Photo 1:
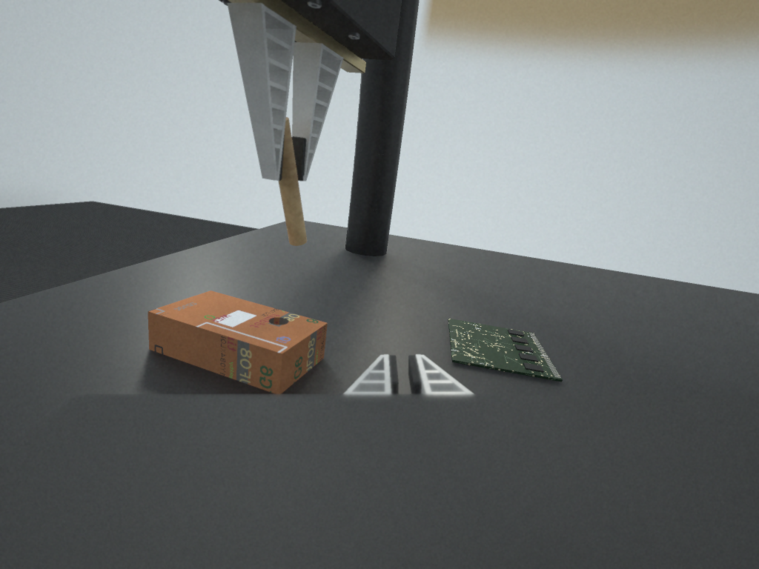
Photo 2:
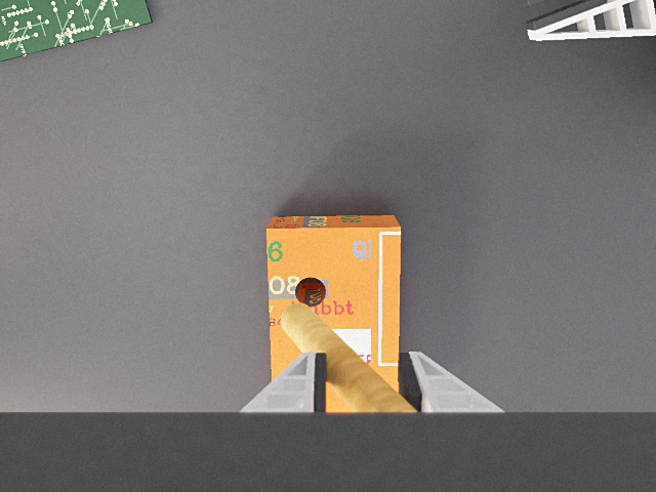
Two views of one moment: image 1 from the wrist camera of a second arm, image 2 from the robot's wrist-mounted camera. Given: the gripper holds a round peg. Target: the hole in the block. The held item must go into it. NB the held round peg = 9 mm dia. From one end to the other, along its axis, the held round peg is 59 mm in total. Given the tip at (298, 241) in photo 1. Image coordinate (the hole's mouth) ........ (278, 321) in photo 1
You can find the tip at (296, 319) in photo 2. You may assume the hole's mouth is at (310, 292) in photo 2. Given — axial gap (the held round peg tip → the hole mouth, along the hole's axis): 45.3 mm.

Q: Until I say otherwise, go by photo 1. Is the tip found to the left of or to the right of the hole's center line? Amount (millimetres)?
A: right, 7 mm
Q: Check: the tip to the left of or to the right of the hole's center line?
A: right
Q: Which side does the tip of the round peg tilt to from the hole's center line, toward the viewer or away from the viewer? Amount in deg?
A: away, 18°
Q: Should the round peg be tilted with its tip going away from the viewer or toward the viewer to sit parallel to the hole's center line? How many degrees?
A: toward, 18°
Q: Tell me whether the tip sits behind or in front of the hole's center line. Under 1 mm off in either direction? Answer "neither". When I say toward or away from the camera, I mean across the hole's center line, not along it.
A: in front
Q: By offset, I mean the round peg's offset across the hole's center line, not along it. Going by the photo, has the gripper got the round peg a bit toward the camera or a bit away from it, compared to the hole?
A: A bit toward the camera, 2 mm.
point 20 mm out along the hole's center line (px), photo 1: (281, 286)
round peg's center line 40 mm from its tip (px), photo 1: (285, 164)
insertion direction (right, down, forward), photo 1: [-0.13, 0.95, 0.29]
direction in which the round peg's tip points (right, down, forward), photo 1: [0.02, 0.81, 0.59]
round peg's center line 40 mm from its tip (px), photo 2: (358, 385)
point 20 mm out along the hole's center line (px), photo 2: (308, 311)
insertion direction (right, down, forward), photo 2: [0.00, -0.23, 0.97]
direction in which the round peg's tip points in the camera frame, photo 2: [-0.36, -0.23, 0.90]
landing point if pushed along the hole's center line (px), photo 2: (303, 272)
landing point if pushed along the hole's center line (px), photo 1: (292, 323)
